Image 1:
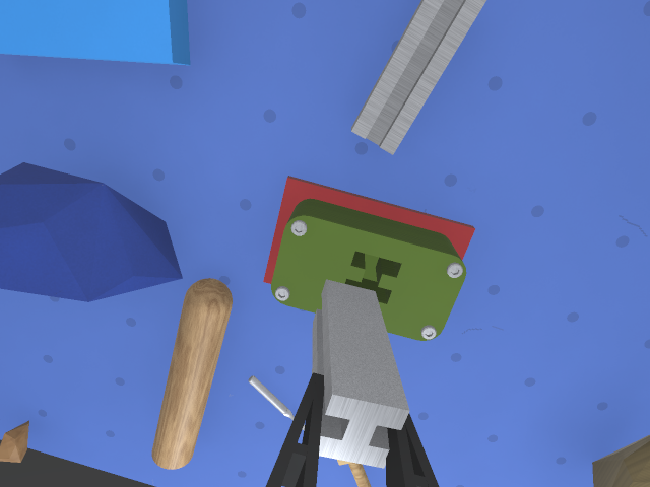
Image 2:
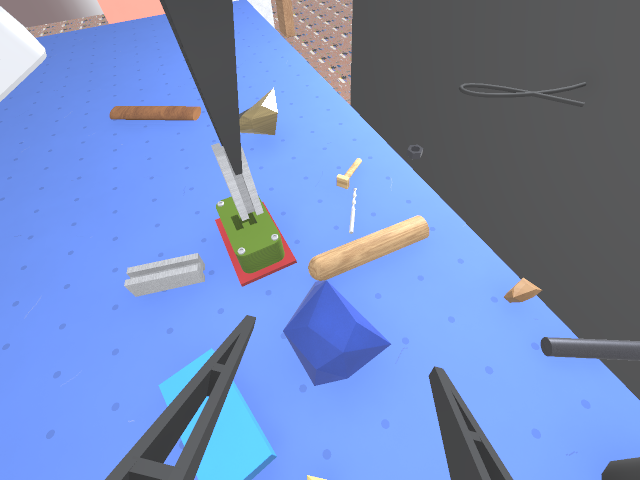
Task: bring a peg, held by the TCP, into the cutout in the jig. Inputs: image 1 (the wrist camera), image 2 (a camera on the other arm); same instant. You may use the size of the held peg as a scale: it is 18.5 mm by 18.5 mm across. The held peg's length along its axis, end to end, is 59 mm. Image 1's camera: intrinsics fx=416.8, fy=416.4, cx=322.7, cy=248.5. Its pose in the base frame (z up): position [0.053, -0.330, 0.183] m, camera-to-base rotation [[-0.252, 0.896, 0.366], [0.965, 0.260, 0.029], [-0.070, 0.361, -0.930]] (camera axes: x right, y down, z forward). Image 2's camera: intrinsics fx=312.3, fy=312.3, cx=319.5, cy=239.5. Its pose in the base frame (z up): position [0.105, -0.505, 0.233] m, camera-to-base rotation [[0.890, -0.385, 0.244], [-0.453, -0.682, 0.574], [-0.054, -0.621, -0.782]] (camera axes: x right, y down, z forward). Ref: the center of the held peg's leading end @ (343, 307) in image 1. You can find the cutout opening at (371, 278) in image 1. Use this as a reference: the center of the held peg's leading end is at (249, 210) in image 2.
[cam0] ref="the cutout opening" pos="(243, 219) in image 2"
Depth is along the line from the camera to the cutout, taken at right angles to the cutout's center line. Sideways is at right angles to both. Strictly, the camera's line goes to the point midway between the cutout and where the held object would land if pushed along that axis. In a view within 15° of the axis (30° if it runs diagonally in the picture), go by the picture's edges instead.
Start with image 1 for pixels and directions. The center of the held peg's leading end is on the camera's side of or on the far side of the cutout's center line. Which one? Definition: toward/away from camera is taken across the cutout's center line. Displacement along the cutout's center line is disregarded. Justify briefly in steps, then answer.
Image 1: tip at (343, 307), cutout at (371, 278)
Image 2: tip at (249, 210), cutout at (243, 219)
Let g be the gap along the axis, d the offset away from image 1's camera, and s the offset to the right in image 1
s ≈ -10.9 mm
In image 1 it looks 9.7 mm out along the axis: 0.43 g + 0.9 d + 0.07 s = 9.7
In image 2 it looks 5.9 mm out along the axis: 0.71 g + 0.26 d + 0.66 s = 5.9
Solving: g = 17.2 mm, d = 3.4 mm
Answer: Far side
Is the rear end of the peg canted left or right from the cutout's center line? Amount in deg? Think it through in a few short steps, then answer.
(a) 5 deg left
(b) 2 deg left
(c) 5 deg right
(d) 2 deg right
Tip at (343, 307)
50 mm back along its center line: (355, 404)
If it were straight, that would be at (338, 403)
The difference has a component of 16.9 px right
At about 3.93 px/mm, that's 16.9 / 3.93 = 4.3 mm
Its rear end leans asin(4.3 / 50) = 5° that way, so its tip points left
Answer: c
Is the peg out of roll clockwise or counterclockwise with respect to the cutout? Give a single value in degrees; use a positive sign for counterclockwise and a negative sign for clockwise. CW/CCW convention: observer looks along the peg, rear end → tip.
-1
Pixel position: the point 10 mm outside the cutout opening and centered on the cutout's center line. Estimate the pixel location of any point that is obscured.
(372, 289)
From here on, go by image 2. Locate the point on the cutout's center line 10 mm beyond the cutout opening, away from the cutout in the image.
(241, 212)
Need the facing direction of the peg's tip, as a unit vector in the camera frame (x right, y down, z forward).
[0.11, 0.67, 0.73]
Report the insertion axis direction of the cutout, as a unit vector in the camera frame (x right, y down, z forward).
[0.05, 0.62, 0.78]
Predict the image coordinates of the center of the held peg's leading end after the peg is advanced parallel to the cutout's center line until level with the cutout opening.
(254, 223)
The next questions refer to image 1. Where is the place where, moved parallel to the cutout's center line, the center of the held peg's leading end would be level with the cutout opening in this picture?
(344, 286)
